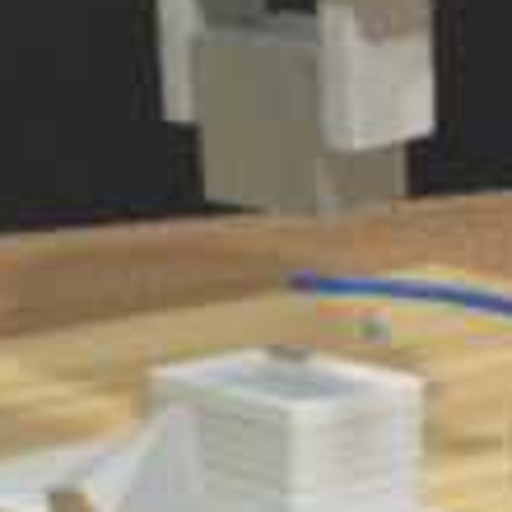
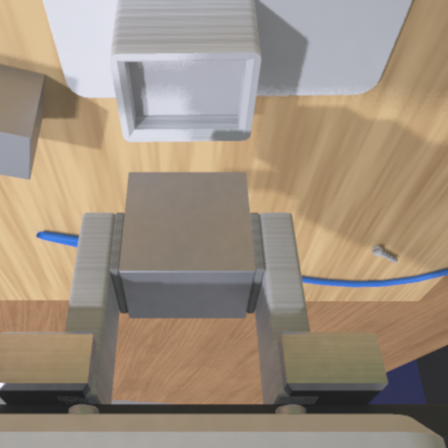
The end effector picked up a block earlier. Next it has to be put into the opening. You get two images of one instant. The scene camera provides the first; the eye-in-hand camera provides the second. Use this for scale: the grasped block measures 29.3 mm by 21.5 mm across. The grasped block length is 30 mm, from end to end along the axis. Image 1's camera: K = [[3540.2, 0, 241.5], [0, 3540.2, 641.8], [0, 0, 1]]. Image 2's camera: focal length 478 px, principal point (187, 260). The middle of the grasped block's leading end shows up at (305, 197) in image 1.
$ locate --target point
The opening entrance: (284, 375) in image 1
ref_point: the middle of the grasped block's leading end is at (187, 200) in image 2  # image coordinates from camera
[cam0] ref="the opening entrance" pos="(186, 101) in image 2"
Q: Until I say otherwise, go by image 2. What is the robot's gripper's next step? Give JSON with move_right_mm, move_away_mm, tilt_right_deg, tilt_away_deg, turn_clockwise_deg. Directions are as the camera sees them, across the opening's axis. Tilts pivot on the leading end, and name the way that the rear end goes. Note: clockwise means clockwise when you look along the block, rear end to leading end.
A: {"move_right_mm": -0.4, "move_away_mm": -5.2, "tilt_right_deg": 0, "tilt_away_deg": 5, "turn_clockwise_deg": -1}
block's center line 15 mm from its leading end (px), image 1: (300, 114)
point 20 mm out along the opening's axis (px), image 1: (285, 265)
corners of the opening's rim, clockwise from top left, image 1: (170, 371), (271, 350), (399, 379), (298, 401)
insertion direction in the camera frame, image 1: [0.00, 0.96, 0.29]
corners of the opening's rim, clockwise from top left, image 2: (124, 66), (246, 64), (239, 132), (134, 133)
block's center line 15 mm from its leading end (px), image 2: (187, 245)
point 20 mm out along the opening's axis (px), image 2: (186, 154)
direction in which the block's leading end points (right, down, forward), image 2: [0.00, -0.82, 0.57]
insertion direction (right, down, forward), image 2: [0.00, -0.87, 0.49]
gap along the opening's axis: 31.5 mm
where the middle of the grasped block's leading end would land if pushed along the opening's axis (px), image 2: (187, 115)
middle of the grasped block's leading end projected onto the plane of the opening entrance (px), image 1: (304, 370)

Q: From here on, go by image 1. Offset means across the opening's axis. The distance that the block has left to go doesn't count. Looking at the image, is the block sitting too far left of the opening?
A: No

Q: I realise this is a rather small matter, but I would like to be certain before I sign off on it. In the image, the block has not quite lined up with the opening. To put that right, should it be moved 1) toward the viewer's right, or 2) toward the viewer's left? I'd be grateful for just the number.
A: 2
